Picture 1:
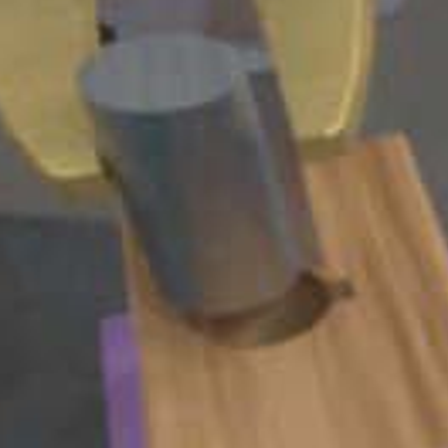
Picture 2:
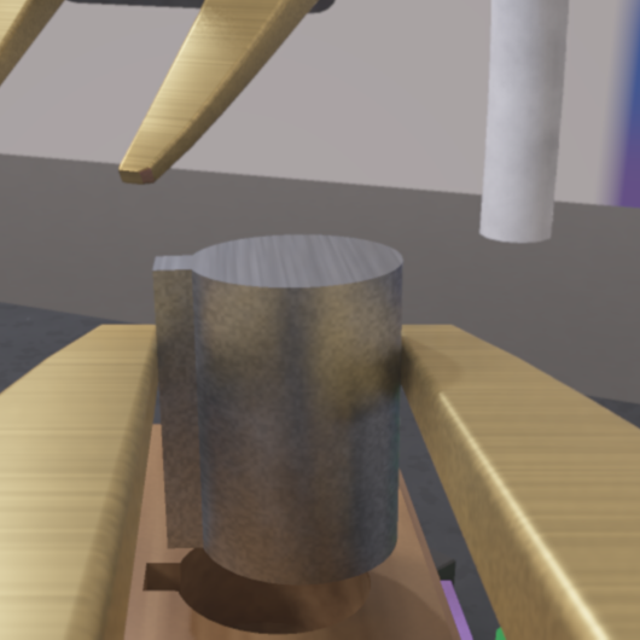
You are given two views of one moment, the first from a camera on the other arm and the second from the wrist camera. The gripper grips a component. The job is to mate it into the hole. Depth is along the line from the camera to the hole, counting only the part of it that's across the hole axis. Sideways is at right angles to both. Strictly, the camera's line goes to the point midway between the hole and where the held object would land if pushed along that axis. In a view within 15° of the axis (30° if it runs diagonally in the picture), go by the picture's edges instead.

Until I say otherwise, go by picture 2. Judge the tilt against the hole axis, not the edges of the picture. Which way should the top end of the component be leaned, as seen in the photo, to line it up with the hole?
Right
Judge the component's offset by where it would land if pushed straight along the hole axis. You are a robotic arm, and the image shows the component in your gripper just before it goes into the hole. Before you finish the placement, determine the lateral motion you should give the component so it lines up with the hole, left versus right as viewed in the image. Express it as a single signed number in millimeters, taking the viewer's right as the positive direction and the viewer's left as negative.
-3.1 mm
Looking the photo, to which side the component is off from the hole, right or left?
Right
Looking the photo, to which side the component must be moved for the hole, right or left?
Left
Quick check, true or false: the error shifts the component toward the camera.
True
